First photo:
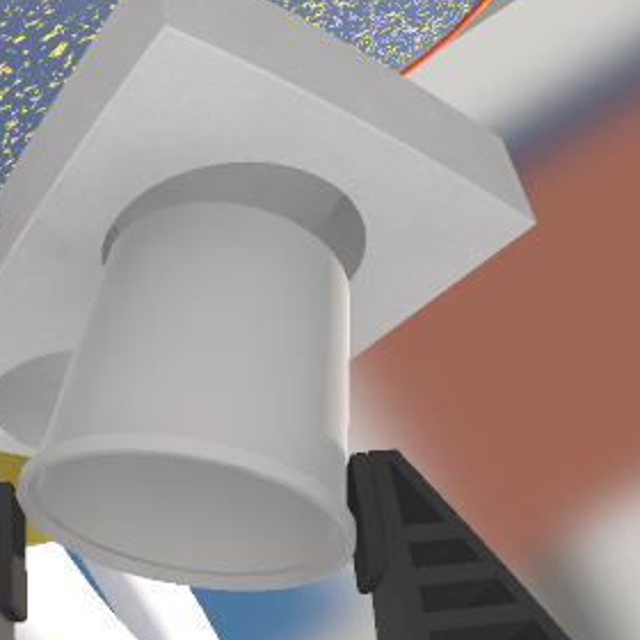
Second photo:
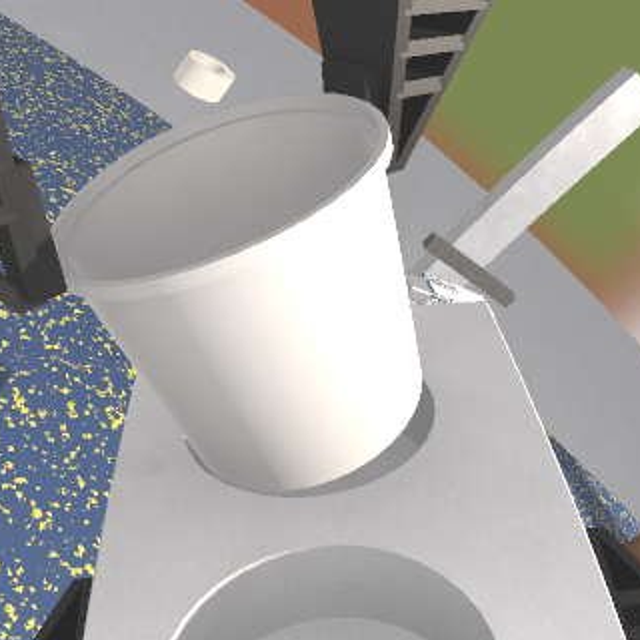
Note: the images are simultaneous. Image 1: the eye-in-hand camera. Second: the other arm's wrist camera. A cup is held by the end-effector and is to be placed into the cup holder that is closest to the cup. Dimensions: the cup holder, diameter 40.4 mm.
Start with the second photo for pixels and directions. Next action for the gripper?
Tilt the cup's rear end 12° right and 7° farther from the camera, pivoting on its leading end. Shift the cup 0.2 cm farther from the camera. Then guide it straight in.
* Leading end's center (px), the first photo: (227, 287)
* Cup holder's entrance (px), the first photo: (235, 257)
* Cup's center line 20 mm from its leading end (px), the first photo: (206, 399)
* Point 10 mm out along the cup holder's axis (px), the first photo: (242, 309)
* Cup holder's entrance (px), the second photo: (308, 409)
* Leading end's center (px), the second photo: (303, 396)
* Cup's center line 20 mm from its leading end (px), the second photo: (261, 295)
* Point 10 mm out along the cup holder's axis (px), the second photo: (302, 357)
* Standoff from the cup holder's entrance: 0.4 cm
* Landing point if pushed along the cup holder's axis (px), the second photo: (306, 418)
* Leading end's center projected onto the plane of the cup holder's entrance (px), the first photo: (224, 265)

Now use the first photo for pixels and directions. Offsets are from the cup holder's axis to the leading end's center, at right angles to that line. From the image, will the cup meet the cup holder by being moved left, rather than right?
No

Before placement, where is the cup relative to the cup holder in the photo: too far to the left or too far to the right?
It's too far to the left.
